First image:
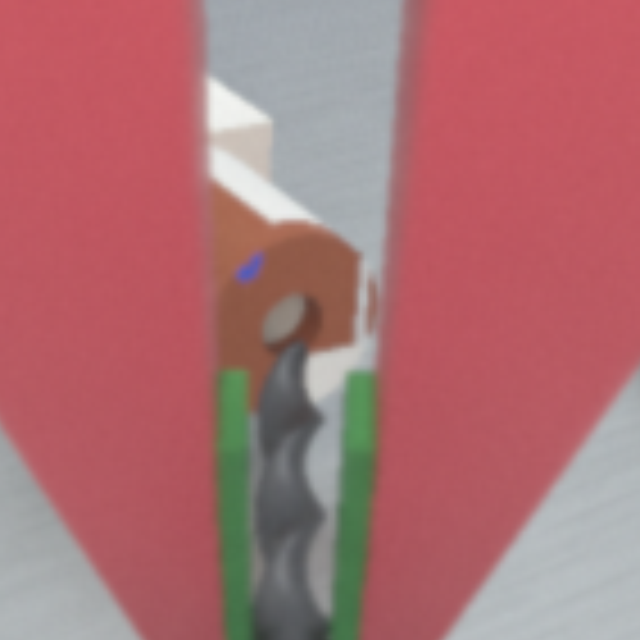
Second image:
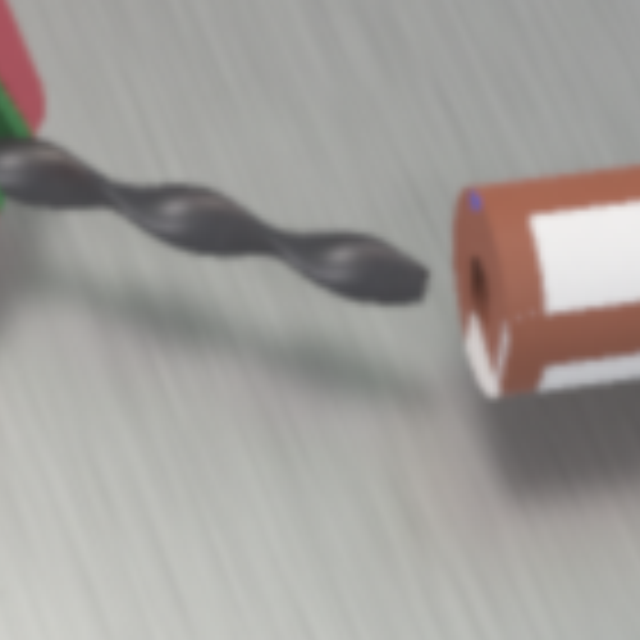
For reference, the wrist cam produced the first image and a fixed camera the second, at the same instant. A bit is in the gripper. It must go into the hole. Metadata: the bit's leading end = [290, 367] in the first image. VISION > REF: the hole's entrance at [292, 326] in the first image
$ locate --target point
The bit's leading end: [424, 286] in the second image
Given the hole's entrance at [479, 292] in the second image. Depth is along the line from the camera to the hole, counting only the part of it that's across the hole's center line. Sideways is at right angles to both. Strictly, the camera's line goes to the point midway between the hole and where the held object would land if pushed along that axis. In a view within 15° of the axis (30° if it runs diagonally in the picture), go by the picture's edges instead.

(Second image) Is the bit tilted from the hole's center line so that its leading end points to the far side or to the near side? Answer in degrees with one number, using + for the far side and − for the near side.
-18.7
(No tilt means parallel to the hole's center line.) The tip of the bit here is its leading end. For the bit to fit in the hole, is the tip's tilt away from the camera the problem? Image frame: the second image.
No
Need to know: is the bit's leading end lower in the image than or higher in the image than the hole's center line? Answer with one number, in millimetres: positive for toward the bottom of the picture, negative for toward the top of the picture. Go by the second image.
-0.9
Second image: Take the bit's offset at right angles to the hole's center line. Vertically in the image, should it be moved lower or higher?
Lower
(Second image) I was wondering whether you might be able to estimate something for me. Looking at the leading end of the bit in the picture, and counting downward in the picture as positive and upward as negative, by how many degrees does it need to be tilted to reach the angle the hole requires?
-23.9°
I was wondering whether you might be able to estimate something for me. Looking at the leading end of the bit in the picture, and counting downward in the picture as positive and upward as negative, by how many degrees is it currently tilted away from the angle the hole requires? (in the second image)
+23.9°
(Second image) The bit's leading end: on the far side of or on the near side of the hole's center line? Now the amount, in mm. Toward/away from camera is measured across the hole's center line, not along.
Far side, 2.3 mm
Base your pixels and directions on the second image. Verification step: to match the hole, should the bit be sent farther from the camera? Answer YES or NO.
NO
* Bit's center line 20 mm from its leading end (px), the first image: [290, 518]
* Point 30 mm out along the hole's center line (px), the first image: [527, 525]
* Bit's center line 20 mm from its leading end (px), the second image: [154, 207]
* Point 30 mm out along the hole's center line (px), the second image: [54, 349]
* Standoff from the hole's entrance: 3.4 mm
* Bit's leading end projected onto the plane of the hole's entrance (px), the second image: [470, 280]
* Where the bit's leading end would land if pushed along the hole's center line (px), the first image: [268, 348]
